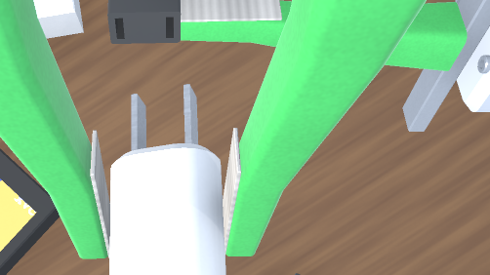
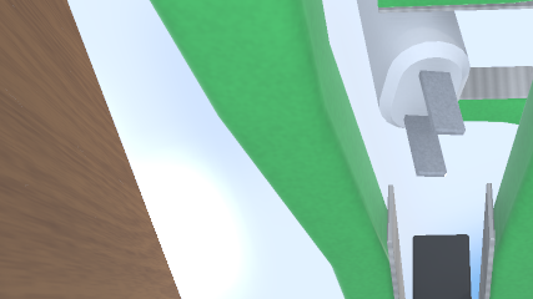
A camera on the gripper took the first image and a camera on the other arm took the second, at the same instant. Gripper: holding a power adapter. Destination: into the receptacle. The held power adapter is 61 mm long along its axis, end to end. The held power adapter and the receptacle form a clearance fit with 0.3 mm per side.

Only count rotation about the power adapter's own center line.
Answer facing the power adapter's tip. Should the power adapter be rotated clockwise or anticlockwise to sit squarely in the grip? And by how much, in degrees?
Anticlockwise, 17.0 degrees

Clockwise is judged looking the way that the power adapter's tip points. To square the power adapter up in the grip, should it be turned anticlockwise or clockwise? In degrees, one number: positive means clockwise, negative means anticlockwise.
17.0

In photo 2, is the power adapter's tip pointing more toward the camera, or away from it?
Toward

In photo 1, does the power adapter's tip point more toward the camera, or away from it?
Away

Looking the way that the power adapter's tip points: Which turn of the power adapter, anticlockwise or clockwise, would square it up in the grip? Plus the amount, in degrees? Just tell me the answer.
Clockwise, 17.0 degrees
